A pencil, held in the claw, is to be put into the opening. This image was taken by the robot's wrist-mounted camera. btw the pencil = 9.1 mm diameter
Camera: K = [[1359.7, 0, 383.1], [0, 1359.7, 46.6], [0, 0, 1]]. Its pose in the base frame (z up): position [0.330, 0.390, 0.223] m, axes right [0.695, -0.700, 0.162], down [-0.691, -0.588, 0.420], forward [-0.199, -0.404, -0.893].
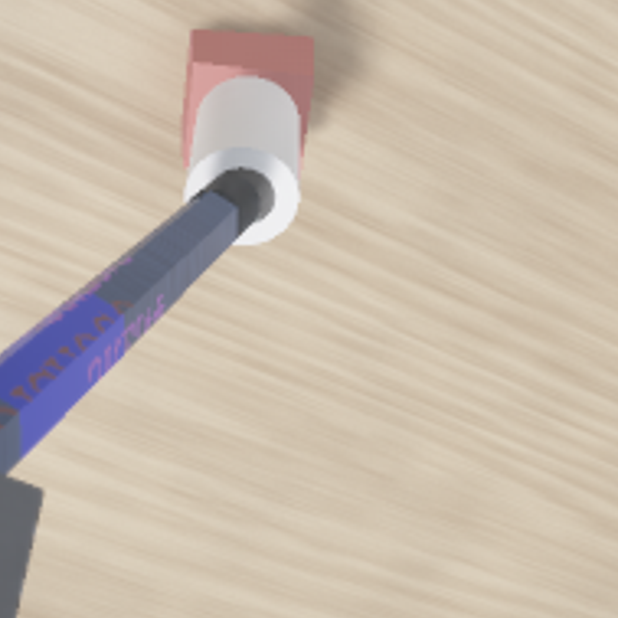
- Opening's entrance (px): x=241, y=197
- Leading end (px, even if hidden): x=232, y=201
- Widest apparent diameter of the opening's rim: 68 px
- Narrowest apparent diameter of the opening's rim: 58 px
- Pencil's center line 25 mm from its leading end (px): x=186, y=243
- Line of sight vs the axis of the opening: 31°
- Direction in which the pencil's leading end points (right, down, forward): [0.14, -0.12, 0.98]
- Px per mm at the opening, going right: 6.4
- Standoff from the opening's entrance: 0.3 cm
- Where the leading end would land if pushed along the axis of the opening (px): x=233, y=192
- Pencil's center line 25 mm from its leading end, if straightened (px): x=224, y=295
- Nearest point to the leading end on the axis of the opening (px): x=241, y=206
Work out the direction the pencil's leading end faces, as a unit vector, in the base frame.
[-0.02, -0.43, -0.90]
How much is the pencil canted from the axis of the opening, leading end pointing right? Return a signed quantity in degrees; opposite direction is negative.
+13
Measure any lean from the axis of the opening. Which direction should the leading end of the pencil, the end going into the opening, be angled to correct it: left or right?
left
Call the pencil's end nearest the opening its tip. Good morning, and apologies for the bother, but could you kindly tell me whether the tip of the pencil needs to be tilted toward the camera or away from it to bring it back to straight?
Toward
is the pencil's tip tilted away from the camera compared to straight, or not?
yes
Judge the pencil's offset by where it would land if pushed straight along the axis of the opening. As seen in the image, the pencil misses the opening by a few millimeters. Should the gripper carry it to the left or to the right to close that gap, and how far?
To the right, 1 mm
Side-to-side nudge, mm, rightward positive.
1 mm
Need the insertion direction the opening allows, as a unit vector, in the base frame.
[0.07, -0.09, -0.99]
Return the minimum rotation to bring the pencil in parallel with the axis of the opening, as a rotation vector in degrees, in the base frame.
[20, -4, 2]
